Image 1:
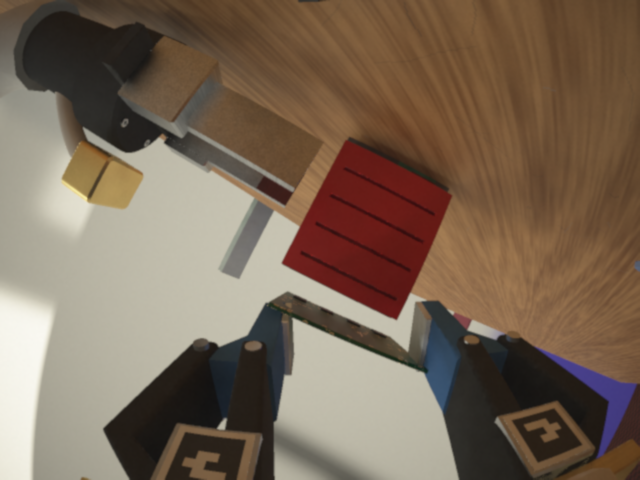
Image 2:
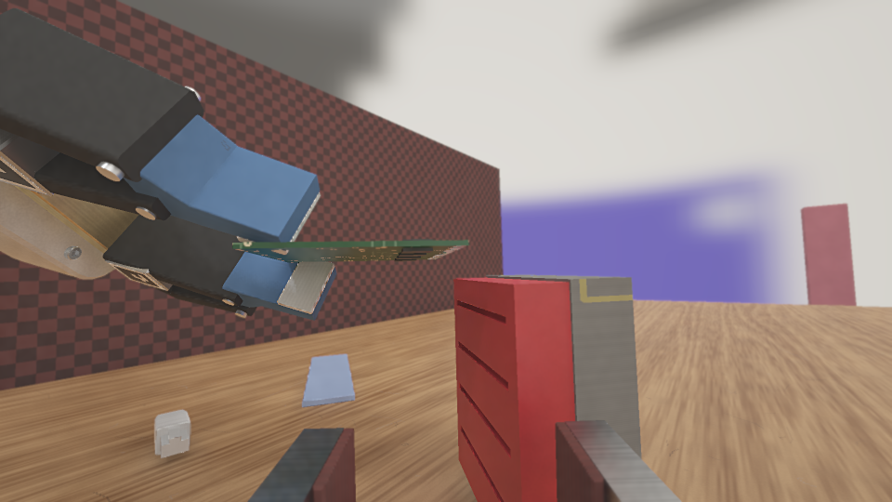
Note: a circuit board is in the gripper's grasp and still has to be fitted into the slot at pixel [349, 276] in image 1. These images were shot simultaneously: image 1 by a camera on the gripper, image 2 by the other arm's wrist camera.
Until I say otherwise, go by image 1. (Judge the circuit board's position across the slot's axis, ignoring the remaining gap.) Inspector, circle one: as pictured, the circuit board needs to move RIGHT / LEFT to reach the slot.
Right
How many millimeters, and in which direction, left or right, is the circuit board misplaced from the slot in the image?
6.6 mm, left
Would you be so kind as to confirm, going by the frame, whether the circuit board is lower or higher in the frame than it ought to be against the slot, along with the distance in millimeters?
Lower, 20.9 mm
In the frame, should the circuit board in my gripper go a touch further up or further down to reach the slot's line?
up
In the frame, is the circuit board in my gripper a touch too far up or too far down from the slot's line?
down
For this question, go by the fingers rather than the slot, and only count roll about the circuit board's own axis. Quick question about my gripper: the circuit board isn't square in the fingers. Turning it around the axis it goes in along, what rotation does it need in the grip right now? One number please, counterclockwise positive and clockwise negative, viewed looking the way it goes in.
24.6°
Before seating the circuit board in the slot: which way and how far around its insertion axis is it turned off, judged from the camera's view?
counterclockwise 2.0°
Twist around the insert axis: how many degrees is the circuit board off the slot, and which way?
2.0°, counterclockwise
